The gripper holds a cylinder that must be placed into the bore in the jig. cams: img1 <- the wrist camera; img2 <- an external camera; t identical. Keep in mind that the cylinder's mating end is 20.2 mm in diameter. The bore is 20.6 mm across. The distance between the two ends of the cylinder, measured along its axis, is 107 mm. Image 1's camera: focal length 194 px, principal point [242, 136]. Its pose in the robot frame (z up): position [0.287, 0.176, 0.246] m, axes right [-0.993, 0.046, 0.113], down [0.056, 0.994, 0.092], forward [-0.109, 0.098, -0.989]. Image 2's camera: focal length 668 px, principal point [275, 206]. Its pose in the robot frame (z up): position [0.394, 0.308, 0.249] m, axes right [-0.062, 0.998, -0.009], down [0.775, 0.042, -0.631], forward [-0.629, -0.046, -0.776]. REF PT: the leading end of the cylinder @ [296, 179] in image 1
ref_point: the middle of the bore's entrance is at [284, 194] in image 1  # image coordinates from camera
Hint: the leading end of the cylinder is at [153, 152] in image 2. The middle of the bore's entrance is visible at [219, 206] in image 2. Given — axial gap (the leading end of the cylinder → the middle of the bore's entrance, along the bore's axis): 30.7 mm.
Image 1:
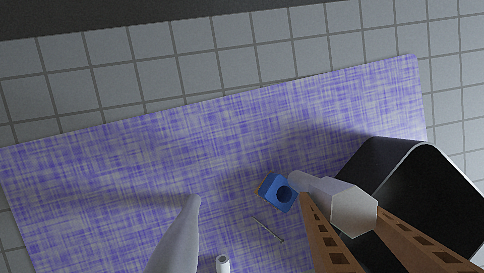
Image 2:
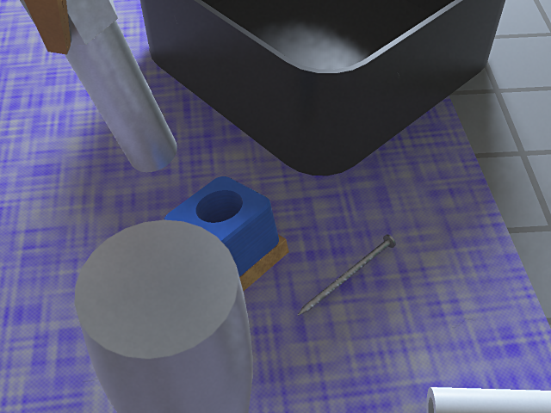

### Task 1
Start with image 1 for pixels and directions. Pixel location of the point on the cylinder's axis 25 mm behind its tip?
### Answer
[304, 184]

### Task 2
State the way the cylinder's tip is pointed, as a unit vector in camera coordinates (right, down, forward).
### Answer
[0.01, 0.07, 1.00]

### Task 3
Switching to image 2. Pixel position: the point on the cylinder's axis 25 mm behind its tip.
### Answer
[130, 111]

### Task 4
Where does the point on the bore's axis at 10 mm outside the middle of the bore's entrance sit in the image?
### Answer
[213, 188]

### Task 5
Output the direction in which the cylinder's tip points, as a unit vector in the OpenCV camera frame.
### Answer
[0.18, 0.54, 0.82]

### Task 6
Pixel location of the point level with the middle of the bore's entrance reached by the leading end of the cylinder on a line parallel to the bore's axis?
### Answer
[173, 207]

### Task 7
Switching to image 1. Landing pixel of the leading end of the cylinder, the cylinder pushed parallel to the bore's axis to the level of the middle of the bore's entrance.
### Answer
[283, 176]

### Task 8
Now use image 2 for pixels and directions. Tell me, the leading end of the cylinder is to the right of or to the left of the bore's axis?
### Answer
Left

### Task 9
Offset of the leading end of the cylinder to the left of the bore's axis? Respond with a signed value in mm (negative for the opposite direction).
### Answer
18.7

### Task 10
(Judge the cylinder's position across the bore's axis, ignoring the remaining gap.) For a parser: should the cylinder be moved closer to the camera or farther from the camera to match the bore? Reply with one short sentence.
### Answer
It should be moved closer to the camera.

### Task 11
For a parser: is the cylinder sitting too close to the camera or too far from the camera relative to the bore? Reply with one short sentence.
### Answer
It is too far from the camera.

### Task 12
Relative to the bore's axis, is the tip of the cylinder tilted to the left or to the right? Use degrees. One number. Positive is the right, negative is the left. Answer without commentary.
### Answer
5

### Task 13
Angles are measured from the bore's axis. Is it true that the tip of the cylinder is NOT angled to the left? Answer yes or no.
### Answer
yes

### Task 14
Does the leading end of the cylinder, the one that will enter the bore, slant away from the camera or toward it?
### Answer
away

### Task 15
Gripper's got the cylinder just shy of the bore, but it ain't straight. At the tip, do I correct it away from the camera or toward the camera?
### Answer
Toward

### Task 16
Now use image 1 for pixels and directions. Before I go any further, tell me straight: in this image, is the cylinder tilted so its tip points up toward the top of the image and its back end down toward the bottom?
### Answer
Yes

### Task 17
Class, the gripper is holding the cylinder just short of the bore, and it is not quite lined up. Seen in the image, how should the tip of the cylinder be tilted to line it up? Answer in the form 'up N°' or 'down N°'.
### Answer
down 6°
